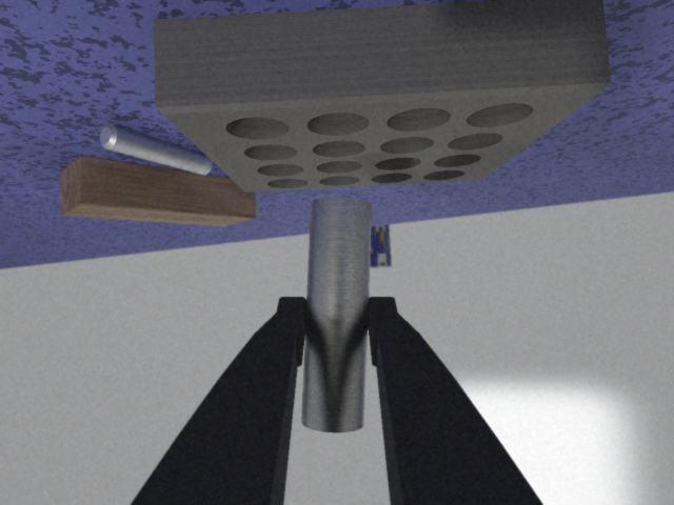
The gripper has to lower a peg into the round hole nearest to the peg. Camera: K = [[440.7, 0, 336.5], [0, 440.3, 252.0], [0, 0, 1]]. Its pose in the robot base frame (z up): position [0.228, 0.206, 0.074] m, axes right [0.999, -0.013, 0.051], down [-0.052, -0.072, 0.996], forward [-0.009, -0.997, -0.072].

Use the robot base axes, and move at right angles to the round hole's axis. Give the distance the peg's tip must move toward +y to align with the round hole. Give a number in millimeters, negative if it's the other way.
-5
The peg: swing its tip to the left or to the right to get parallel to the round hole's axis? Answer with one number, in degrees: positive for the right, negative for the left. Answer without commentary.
-5
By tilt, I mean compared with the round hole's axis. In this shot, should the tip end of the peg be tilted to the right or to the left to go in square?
It should be tilted to the left.
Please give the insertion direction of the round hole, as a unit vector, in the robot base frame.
[0.00, 0.00, -1.00]
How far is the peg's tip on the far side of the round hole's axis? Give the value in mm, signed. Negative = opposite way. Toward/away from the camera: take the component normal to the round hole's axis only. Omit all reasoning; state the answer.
-5
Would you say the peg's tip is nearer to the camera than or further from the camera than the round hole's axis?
Nearer
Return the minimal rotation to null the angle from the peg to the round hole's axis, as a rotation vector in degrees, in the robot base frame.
[0, 5, 0]
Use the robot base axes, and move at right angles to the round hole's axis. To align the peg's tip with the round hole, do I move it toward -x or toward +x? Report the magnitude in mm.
0 mm
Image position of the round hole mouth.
(338, 124)
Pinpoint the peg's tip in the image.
(341, 203)
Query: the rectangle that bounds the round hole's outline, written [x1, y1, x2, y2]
[306, 112, 369, 135]
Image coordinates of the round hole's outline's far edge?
(338, 135)
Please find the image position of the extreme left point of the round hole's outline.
(306, 126)
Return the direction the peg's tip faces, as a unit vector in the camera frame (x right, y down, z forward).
[0.04, -1.00, 0.08]
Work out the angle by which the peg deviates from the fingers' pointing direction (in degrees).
59°
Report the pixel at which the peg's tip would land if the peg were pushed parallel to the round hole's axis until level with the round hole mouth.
(336, 119)
